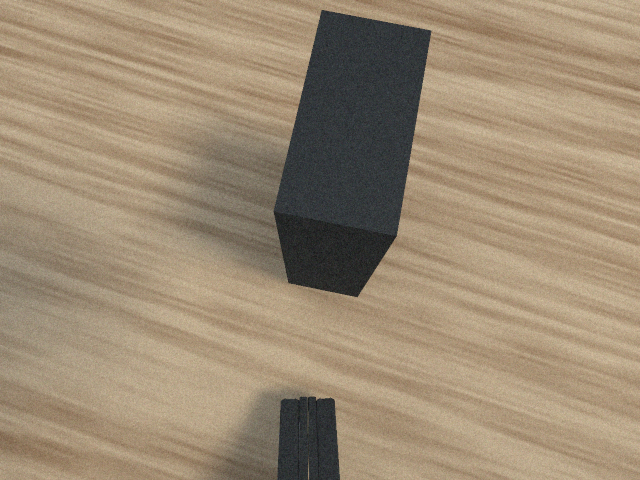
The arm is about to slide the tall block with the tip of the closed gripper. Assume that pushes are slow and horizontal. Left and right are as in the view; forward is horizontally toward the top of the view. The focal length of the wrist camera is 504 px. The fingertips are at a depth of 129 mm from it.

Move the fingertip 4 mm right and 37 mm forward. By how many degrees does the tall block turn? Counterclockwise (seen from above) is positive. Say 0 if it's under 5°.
0

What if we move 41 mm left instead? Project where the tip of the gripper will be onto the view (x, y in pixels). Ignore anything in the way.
(147, 414)
